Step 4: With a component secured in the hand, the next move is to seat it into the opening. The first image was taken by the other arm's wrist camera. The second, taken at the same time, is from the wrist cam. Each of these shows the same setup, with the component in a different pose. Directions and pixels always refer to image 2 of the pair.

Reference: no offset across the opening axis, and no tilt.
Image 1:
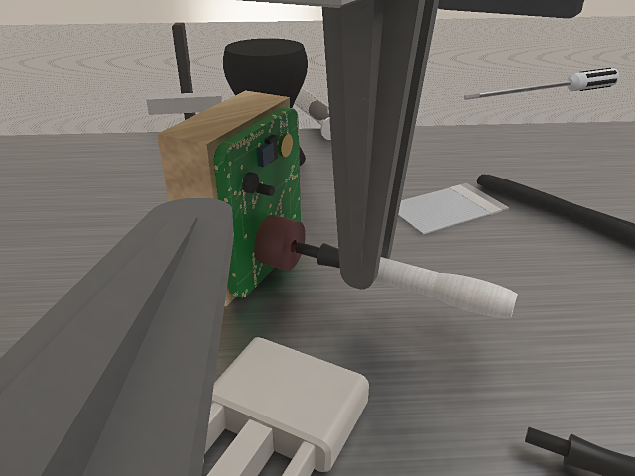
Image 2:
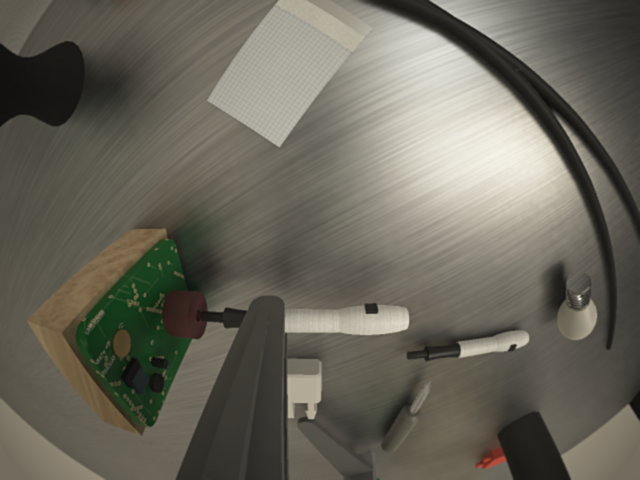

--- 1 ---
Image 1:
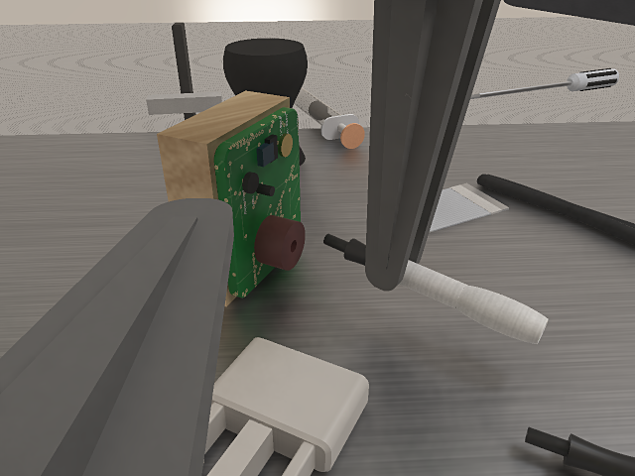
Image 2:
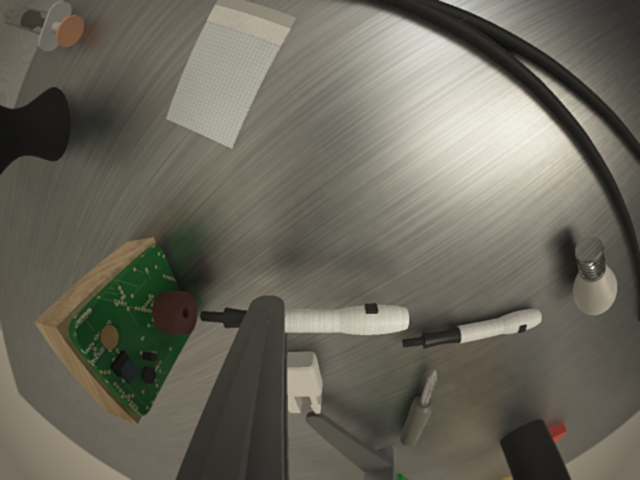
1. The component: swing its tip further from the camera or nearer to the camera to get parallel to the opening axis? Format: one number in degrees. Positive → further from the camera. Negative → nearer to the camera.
8

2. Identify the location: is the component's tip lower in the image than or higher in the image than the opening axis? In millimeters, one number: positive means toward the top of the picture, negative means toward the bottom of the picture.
-1.0
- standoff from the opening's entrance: 10.7 mm

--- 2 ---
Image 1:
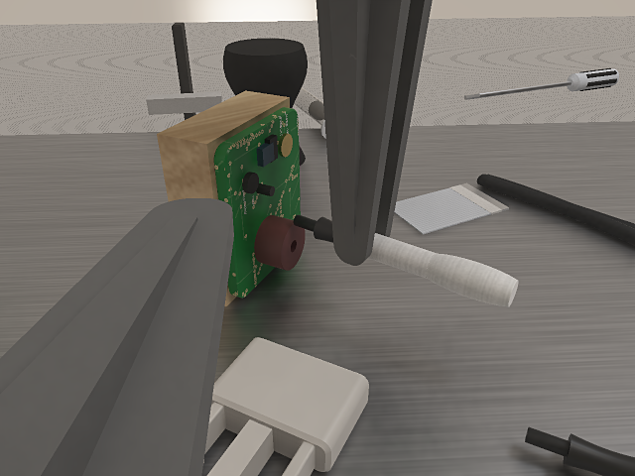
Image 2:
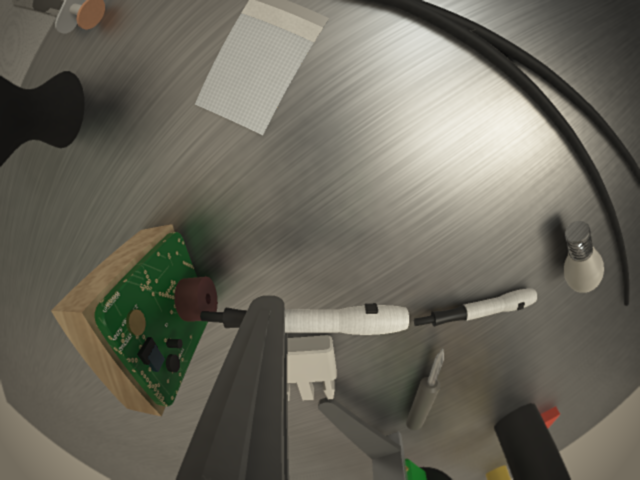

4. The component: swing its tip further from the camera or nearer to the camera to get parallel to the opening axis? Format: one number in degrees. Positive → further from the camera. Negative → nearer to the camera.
5

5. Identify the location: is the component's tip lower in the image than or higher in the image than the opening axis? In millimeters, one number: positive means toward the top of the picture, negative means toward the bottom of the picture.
-6.0
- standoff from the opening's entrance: 1.3 mm
